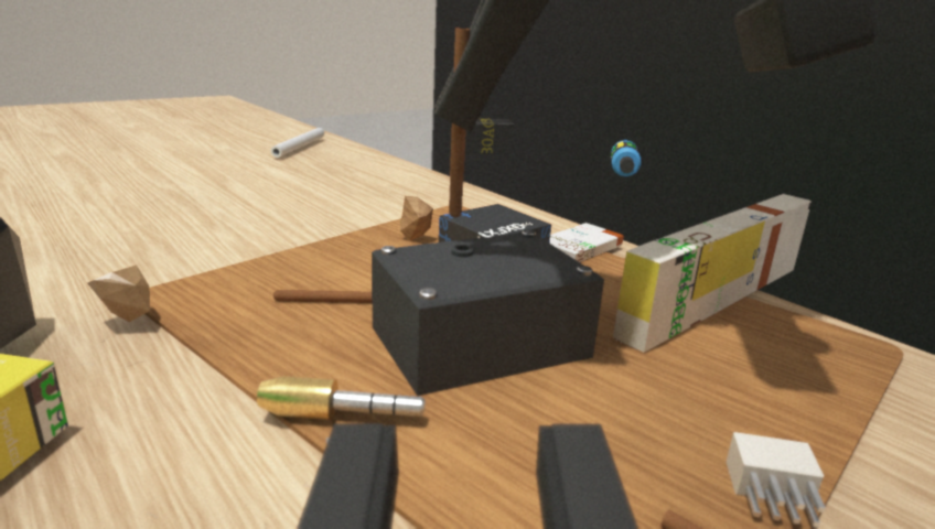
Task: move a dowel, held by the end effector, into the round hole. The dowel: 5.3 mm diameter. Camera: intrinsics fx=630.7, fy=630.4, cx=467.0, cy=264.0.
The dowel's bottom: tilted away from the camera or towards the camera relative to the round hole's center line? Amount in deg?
Towards, 1°
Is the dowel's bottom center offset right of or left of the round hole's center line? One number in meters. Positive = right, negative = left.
-0.004
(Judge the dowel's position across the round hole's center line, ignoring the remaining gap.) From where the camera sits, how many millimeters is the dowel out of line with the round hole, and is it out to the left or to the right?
4 mm, to the left
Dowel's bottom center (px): (455, 217)
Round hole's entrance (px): (462, 248)
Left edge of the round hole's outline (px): (455, 247)
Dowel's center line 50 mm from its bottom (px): (460, 85)
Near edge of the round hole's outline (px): (462, 250)
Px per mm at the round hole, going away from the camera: 0.9
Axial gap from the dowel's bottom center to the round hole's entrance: 0.013 m
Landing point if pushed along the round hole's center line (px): (453, 247)
